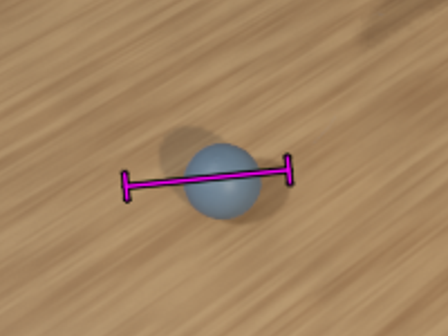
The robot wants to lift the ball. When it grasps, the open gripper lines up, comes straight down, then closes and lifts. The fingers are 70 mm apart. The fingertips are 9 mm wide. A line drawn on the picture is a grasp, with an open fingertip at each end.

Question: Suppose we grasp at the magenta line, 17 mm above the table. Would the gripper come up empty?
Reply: No
